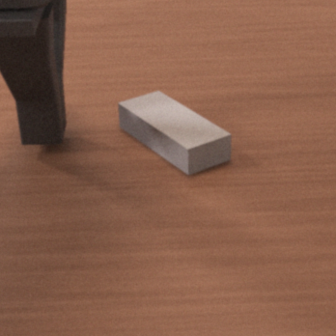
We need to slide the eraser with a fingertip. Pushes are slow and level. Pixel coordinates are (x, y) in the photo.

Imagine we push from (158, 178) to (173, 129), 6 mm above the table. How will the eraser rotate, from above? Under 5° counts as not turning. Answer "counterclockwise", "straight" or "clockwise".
counterclockwise
